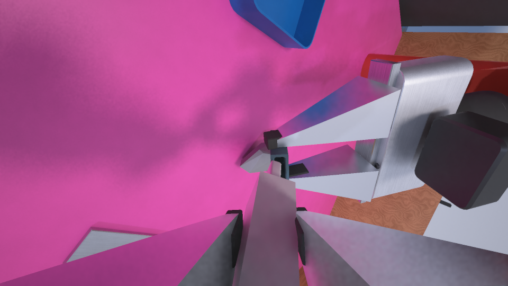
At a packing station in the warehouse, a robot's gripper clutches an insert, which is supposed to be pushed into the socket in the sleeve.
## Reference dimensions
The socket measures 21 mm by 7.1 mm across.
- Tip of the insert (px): [271, 172]
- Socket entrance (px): [280, 170]
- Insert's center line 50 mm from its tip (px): [263, 244]
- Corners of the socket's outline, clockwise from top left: [273, 157], [285, 157], [285, 181], [275, 182]
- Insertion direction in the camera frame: [0.05, -0.50, 0.86]
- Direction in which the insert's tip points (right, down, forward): [0.13, -0.51, 0.85]
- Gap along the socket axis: 1.6 mm
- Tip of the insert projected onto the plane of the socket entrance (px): [271, 170]
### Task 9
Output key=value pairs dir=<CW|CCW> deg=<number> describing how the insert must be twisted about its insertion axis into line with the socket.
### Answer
dir=CCW deg=22.0
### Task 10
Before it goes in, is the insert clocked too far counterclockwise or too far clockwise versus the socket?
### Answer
clockwise
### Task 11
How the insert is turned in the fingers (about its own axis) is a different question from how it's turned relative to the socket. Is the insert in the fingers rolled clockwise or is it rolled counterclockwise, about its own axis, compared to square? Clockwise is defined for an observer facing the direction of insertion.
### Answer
Clockwise
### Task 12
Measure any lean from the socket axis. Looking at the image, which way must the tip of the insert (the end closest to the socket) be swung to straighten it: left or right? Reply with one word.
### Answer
left
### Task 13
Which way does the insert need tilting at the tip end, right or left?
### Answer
Left
